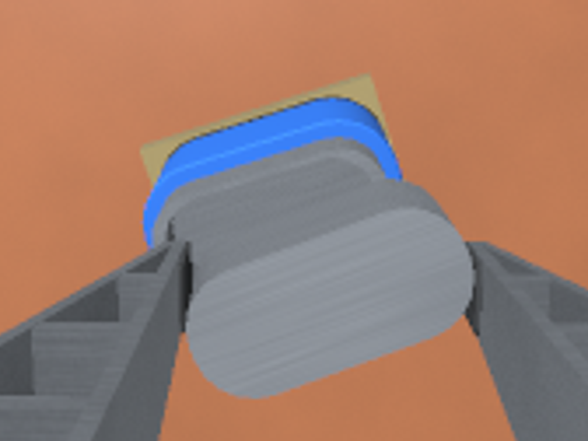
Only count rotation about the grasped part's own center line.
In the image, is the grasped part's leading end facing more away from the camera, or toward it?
Away
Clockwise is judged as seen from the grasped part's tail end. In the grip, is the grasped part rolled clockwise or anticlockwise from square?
Anticlockwise
